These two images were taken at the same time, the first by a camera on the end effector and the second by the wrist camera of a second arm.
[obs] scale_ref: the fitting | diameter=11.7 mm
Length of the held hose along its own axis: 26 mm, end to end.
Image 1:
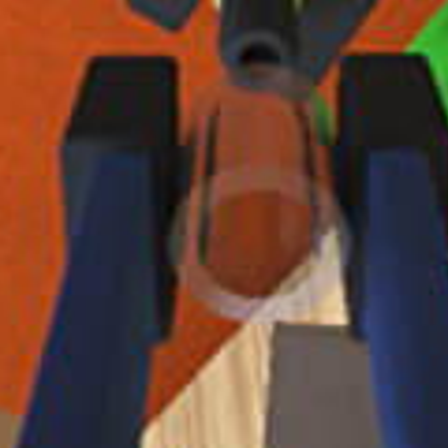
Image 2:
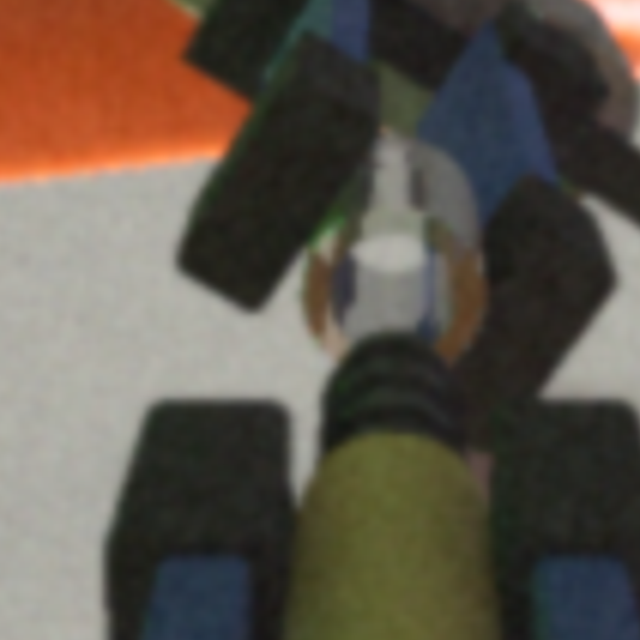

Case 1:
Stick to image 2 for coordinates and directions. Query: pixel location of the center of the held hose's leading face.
(393, 296)

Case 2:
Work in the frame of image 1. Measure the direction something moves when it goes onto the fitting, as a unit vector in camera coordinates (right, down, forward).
[0.01, -0.34, 0.94]

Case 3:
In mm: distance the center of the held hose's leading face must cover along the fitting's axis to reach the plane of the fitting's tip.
22 mm

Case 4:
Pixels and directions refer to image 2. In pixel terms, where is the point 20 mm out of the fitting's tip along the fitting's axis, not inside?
(392, 303)

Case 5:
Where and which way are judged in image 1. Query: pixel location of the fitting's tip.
(258, 62)

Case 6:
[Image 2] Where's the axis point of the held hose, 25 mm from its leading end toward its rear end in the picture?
(393, 220)

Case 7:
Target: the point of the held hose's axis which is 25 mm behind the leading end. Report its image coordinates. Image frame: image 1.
(259, 238)

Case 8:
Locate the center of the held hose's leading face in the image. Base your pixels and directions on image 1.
(258, 131)

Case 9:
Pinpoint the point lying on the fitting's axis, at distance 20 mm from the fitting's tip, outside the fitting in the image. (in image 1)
(259, 124)

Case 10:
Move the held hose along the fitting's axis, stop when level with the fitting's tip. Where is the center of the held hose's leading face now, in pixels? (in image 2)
(393, 380)

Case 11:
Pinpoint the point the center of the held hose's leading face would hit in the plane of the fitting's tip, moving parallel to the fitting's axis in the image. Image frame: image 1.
(257, 62)

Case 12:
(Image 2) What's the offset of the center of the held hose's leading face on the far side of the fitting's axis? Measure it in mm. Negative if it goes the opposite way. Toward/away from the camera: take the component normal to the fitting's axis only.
0

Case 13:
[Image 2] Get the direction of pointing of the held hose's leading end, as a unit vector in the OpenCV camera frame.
[0.00, 0.35, -0.94]

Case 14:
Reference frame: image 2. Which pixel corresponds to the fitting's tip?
(392, 379)
